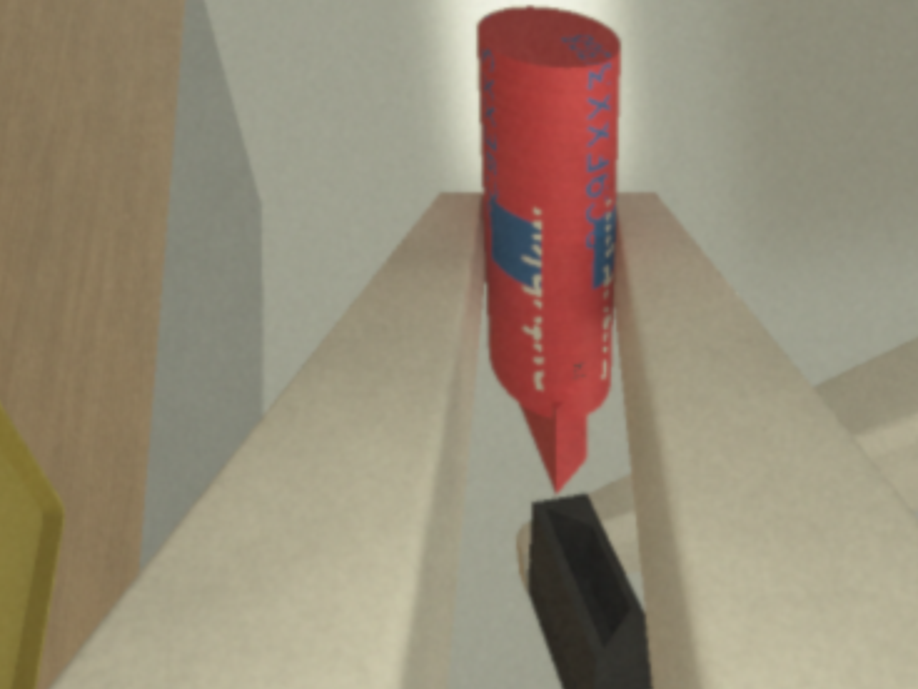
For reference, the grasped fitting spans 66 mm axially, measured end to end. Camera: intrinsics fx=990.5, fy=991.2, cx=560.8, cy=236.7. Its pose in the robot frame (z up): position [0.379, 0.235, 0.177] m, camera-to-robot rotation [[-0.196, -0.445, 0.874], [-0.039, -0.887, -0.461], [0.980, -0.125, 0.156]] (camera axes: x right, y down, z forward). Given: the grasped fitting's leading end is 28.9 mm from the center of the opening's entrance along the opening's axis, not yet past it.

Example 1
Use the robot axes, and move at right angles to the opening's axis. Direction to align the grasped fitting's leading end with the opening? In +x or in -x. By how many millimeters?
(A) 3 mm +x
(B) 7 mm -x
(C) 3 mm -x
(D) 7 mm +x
C
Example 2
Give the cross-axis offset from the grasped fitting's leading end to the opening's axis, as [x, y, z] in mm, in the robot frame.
[-3.2, -0.8, 8.3]
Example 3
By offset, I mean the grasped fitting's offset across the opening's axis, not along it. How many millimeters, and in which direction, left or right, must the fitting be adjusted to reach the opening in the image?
9 mm, right
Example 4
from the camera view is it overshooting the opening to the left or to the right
to the left
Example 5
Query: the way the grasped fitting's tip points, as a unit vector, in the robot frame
[0.01, -1.00, -0.04]
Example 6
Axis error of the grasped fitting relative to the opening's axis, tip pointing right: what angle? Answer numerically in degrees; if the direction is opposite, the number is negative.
3
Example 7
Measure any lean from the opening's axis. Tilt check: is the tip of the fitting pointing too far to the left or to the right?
right
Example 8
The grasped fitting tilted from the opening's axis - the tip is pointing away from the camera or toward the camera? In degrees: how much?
away, 1 deg
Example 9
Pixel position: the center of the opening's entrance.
[591, 568]
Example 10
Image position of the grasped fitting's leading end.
[548, 428]
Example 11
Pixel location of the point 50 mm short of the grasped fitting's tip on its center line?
[547, 145]
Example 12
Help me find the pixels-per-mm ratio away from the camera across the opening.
4.2
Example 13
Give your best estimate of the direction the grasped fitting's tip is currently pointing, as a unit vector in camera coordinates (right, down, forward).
[0.00, 0.89, 0.46]
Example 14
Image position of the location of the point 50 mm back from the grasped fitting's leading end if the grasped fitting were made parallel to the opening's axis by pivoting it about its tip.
[565, 143]
